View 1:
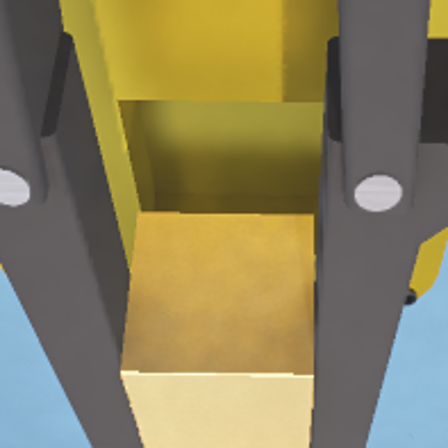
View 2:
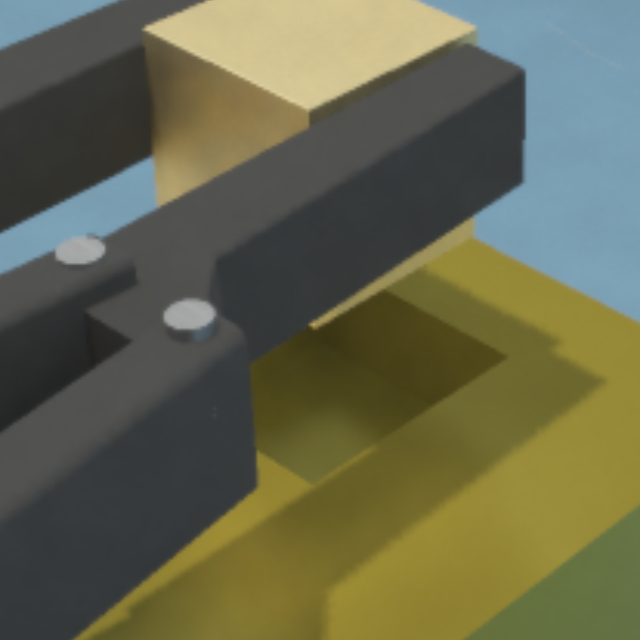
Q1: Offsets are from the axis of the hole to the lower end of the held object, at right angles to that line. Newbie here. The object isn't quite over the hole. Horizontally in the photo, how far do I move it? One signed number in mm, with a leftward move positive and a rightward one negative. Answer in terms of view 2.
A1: +0.8 mm
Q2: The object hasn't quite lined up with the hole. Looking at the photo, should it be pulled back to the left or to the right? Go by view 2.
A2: It should be pulled back to the left.
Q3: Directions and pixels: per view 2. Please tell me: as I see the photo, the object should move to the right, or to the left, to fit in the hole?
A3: To the left
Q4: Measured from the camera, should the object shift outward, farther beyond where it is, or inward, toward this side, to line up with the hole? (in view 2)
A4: Inward
